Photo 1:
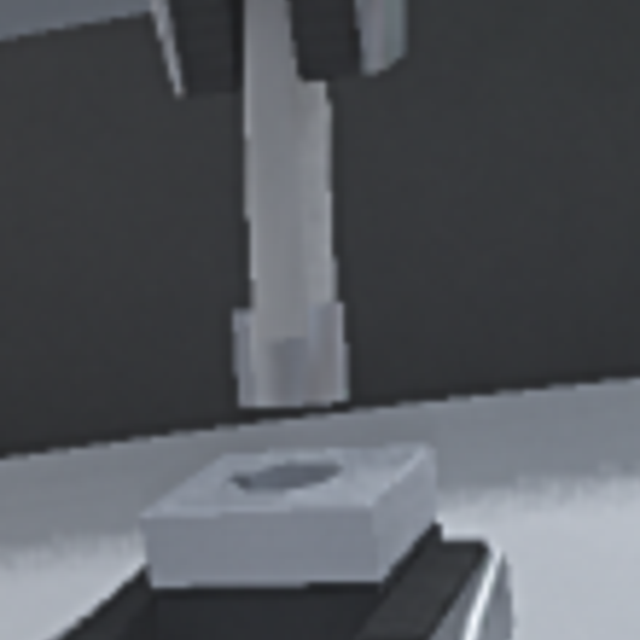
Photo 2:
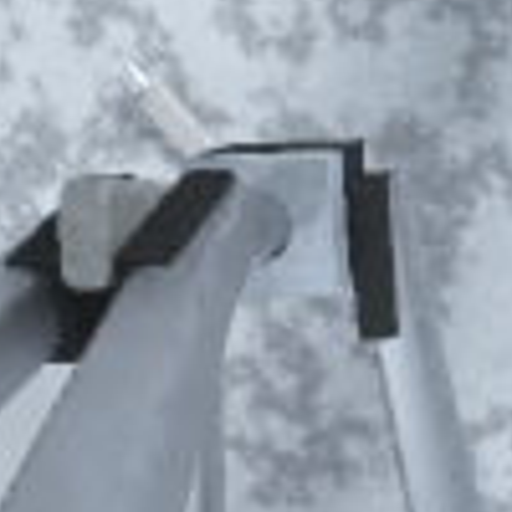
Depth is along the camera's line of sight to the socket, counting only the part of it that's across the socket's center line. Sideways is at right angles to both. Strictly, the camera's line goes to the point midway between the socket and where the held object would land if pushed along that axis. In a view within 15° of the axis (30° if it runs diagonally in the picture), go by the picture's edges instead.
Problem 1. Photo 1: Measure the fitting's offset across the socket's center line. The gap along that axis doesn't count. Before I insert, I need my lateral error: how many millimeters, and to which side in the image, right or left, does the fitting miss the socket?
2 mm, right
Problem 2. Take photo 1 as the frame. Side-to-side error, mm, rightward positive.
2 mm
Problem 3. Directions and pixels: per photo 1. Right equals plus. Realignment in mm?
-2 mm
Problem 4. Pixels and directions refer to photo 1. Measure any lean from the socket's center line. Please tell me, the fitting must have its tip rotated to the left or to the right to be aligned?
To the right.
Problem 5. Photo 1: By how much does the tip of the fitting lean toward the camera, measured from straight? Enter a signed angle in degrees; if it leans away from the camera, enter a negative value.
9°
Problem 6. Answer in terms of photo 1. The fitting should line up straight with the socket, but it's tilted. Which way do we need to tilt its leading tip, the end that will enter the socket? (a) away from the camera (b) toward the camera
a
